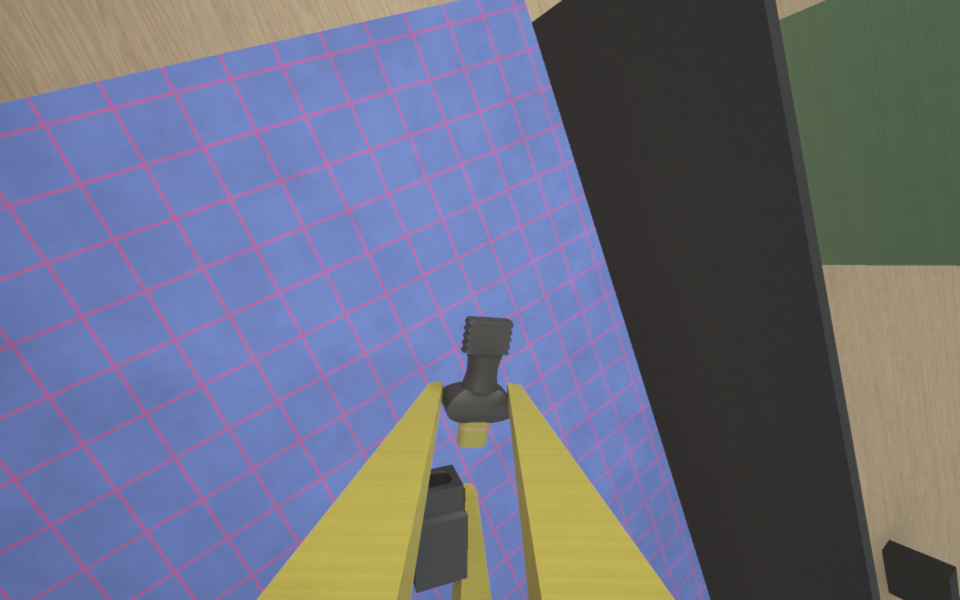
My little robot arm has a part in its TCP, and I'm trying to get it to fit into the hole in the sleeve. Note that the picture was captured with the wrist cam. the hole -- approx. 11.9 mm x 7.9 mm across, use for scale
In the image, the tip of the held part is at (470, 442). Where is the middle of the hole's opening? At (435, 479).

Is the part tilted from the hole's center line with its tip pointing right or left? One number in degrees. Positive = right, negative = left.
-7.2
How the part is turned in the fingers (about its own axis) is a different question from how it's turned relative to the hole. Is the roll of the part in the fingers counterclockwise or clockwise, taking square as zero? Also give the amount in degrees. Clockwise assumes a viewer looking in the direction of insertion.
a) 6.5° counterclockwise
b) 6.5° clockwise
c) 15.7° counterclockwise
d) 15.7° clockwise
c
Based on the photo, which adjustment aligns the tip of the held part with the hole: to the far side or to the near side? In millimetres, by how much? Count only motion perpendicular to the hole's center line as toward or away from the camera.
0.7 mm to the near side
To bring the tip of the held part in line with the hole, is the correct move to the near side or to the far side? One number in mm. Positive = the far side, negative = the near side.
-0.7
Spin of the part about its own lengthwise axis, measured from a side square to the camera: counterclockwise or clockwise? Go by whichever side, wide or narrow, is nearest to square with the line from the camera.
Counterclockwise
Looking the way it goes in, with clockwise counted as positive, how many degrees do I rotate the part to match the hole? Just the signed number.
-5.6
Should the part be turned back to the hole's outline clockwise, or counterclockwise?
counterclockwise
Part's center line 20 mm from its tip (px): (478, 394)
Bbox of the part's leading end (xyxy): [456, 437, 484, 448]
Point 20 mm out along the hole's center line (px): (435, 433)
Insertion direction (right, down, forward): [-0.02, 0.96, 0.27]
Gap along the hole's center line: 15.2 mm
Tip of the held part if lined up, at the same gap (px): (435, 444)
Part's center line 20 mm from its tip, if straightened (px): (471, 395)
